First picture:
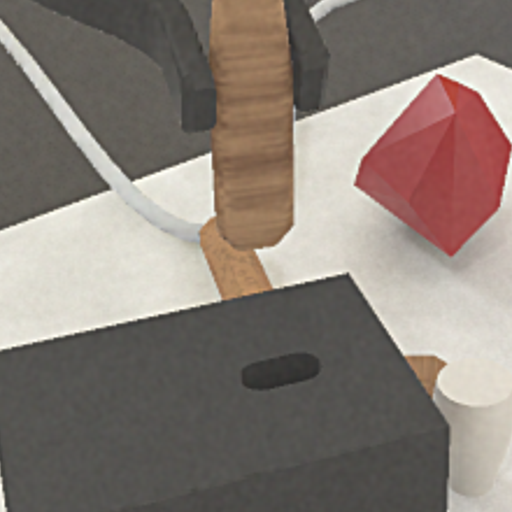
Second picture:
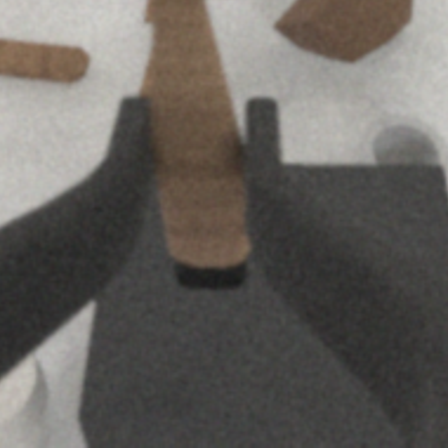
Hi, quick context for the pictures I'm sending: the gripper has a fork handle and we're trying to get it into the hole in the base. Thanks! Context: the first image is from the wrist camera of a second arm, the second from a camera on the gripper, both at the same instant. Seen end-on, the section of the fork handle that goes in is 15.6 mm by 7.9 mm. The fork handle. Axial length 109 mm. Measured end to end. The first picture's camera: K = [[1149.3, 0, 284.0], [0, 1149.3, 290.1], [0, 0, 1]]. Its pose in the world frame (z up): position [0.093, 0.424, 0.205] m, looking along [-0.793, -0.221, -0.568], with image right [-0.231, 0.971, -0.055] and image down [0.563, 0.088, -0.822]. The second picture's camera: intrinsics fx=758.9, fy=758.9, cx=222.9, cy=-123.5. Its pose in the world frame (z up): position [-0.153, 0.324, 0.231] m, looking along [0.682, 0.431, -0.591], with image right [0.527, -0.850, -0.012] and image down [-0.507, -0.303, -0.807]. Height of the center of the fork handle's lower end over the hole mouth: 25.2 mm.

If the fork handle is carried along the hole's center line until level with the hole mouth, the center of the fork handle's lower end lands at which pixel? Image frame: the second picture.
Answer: [213, 314]
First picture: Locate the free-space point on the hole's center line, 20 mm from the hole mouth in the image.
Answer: [274, 290]
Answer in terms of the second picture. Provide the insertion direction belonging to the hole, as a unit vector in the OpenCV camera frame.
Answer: [0.01, 0.81, 0.59]
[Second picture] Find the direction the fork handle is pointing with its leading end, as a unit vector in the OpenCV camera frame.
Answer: [0.05, 0.81, 0.59]
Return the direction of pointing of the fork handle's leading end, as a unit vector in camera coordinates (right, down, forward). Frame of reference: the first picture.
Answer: [0.01, 0.83, 0.56]
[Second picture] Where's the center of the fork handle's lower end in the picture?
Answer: [210, 254]
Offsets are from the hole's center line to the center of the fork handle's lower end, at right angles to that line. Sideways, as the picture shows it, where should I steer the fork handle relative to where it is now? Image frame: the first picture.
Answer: Further right
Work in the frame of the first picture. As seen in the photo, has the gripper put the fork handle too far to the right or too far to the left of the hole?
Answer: It has put it too far to the left.
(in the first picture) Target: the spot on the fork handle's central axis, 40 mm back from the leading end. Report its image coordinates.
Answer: [249, 50]
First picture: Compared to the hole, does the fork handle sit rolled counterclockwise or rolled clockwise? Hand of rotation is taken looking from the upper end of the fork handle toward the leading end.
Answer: Clockwise
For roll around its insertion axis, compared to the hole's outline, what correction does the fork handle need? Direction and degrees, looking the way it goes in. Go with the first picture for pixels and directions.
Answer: Counterclockwise 3°
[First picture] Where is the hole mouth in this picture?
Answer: [280, 371]
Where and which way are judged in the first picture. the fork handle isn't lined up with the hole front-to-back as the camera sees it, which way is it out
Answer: back, away from the camera
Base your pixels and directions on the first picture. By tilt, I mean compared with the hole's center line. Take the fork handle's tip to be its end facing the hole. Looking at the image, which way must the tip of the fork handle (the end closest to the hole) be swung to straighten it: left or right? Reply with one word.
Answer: right
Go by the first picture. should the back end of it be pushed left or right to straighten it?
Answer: left
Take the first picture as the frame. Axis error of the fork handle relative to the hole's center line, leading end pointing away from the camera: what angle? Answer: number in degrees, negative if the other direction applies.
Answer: -1
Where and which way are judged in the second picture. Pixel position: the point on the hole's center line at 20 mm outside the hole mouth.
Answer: [209, 220]
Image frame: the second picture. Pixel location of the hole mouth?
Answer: [211, 268]
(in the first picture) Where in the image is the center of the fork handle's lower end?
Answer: [255, 242]
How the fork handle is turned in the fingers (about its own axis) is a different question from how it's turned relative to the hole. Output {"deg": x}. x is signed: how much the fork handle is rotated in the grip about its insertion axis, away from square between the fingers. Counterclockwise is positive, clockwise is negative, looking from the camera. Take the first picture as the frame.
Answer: {"deg": -3}
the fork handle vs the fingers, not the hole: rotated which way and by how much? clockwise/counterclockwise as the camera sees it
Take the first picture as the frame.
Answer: clockwise, 3°
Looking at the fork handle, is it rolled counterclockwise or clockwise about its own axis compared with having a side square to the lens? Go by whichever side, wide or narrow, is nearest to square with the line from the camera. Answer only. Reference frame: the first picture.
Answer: Counterclockwise
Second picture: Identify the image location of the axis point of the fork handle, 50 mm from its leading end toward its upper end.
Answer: [190, 89]
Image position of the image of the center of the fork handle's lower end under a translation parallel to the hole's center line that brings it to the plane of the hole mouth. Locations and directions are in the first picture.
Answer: [264, 344]
